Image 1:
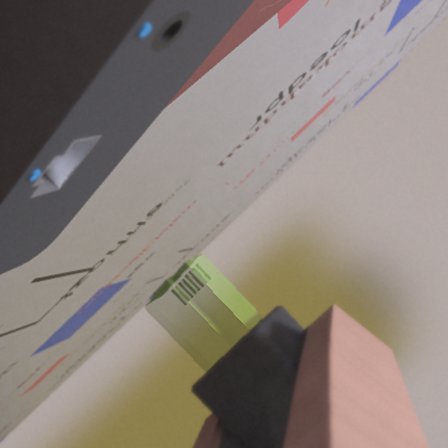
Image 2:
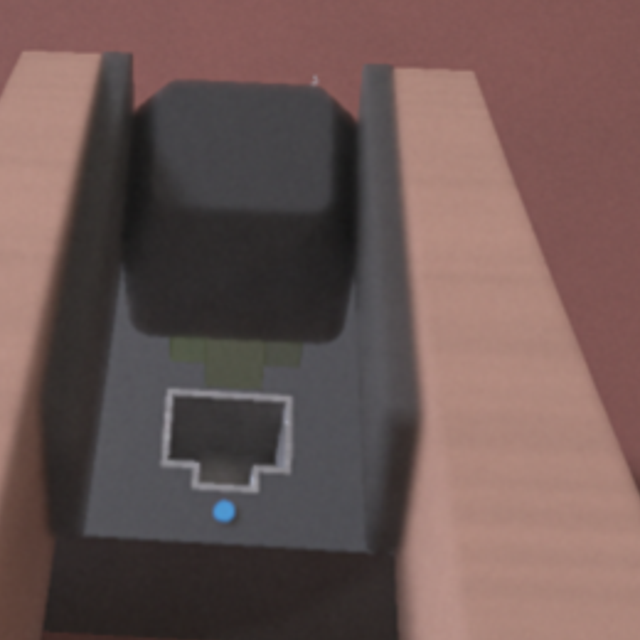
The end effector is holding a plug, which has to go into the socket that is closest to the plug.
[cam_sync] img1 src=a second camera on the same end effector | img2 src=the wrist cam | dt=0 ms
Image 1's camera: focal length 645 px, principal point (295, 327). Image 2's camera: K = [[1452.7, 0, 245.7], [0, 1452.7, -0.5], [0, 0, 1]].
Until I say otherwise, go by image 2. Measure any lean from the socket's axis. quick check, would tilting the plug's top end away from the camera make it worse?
no
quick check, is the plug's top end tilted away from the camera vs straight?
no
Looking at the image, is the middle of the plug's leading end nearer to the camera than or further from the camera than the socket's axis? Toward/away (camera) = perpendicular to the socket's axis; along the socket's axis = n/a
Nearer
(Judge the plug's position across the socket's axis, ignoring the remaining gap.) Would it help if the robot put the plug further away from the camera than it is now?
Yes
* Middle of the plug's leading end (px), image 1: (173, 280)
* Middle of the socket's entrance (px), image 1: (66, 166)
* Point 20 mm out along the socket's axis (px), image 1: (151, 256)
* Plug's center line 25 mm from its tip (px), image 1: (275, 388)
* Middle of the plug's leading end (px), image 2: (236, 331)
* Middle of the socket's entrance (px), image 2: (228, 430)
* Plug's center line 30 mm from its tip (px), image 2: (242, 172)
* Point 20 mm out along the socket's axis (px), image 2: (238, 347)
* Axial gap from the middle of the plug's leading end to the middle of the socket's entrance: 25.4 mm
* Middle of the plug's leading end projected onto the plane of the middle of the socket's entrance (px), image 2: (223, 439)
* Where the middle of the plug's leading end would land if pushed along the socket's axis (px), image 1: (64, 165)
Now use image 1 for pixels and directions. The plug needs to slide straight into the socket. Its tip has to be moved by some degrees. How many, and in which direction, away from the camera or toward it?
4.0 degrees, toward the camera.
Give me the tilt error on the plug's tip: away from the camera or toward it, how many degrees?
Away from the camera, 4.0°
